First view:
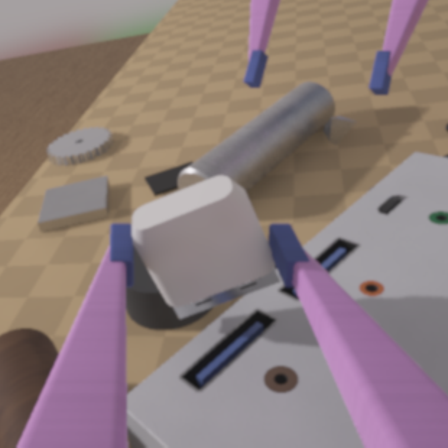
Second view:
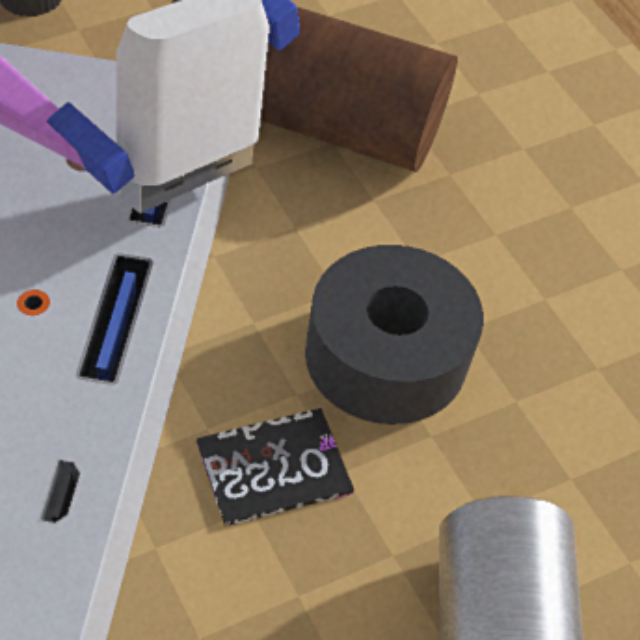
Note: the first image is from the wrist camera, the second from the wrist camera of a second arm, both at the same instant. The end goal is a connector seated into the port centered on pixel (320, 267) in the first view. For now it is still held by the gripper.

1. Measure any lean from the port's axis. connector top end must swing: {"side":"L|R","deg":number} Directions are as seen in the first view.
{"side":"R","deg":9}

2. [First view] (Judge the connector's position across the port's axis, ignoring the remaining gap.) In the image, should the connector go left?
No

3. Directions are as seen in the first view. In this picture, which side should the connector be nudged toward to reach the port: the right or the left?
It should be nudged toward the right.

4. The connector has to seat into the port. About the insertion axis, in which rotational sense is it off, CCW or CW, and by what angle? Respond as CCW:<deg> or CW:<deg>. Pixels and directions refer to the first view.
CW:37

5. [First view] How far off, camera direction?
18 mm too close to the camera.

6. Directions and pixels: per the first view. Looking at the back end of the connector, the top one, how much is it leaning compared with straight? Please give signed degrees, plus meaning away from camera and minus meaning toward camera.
-9°

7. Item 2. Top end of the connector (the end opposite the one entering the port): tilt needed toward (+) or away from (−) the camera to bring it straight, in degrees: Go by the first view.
-9°

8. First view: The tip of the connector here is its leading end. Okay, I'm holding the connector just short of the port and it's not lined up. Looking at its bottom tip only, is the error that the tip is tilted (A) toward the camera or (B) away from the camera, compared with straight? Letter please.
B
